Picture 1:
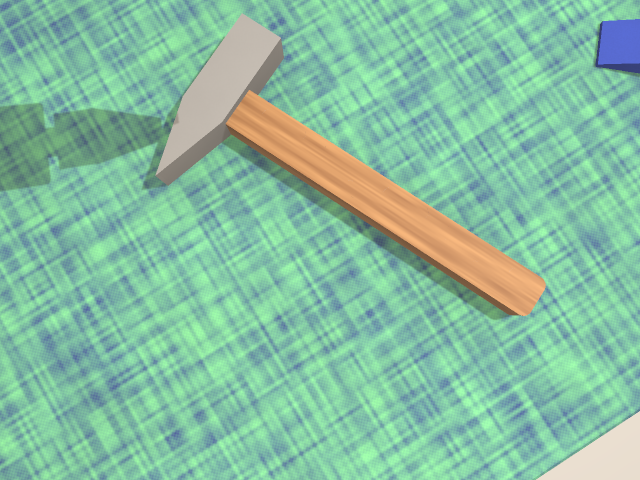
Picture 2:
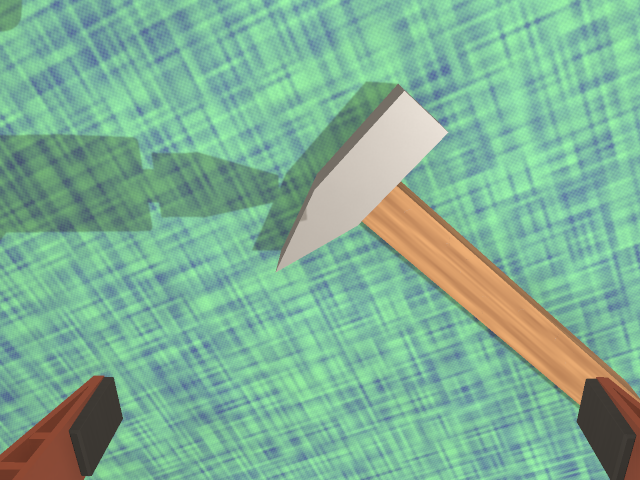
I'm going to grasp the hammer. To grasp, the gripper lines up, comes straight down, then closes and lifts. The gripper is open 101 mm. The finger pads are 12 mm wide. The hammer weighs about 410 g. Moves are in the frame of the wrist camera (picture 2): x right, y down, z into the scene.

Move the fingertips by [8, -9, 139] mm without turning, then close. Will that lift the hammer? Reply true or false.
false
